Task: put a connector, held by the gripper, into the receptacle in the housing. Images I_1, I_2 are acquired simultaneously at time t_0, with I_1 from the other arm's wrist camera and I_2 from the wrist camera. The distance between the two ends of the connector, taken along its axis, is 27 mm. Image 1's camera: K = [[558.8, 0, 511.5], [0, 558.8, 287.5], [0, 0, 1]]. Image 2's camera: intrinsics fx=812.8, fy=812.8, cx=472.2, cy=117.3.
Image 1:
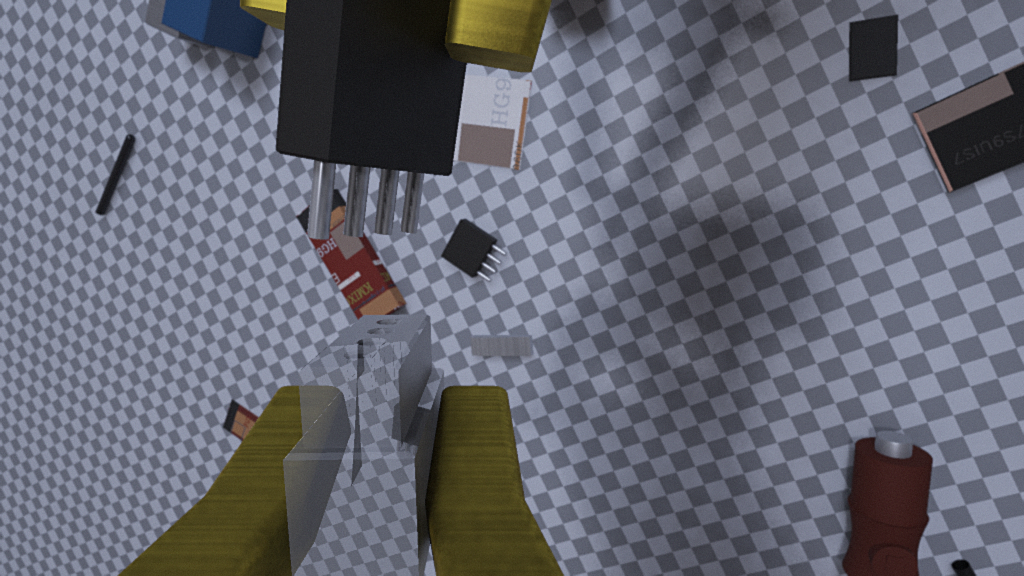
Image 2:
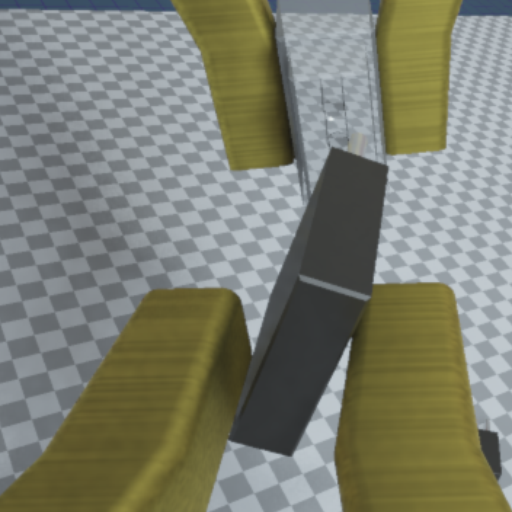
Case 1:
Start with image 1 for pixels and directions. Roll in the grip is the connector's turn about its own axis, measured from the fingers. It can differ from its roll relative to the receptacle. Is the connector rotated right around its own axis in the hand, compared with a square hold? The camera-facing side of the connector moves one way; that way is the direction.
no
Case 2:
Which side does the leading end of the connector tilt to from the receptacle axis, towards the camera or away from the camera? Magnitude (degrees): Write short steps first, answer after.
If it were straight, the connector would be seen about 86° from end-on
It's seen about 82° from end-on
Its rear end leans 86 - 82 = 4° towards the camera, so its leading end points away from the camera
Final answer: 4° away
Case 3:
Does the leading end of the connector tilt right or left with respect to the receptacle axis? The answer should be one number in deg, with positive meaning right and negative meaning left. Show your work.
Leading end at [368, 234]
20 mm back along its center line: [390, 38]
If it were straight, that would be at [358, 38]
The difference has a component of 31.1 px right
At about 10.16 px/mm, that's 31.1 / 10.16 = 3.1 mm
Its rear end leans asin(3.1 / 20) = 9° that way, so its leading end points left
Final answer: -9
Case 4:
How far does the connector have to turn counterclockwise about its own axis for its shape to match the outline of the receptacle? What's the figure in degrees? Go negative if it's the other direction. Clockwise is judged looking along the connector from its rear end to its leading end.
+25
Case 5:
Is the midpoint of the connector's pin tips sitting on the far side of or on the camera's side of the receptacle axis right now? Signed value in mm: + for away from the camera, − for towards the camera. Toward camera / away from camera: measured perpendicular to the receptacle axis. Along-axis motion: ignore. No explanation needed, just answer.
-4.1
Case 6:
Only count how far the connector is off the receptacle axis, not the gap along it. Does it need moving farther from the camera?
Yes.
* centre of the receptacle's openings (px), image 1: [376, 336]
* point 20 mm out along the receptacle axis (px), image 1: [368, 164]
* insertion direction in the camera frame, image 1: [0.01, 0.99, 0.16]
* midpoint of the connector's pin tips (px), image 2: [335, 192]
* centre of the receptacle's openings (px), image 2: [339, 159]
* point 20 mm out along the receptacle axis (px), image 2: [348, 264]
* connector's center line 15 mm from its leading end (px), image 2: [315, 281]
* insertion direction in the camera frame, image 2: [-0.18, -0.53, 0.83]
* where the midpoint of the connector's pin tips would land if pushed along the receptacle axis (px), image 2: [331, 133]
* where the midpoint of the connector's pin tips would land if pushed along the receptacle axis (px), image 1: [373, 345]
